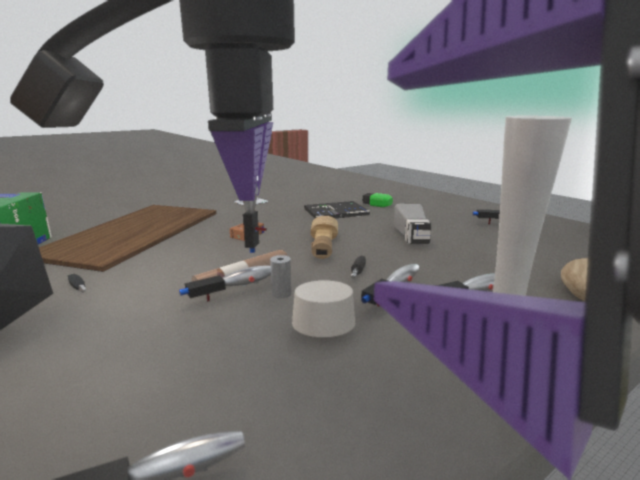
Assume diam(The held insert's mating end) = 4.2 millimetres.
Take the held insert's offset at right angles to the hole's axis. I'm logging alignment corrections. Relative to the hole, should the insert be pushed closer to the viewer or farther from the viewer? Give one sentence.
It should be pushed closer to the viewer.
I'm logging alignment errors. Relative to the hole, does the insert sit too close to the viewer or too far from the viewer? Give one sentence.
It sits too far from the viewer.
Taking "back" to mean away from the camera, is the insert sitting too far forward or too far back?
too far back
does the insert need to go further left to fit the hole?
no
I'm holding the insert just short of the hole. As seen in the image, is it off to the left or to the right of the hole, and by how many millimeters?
To the left, 18.9 mm
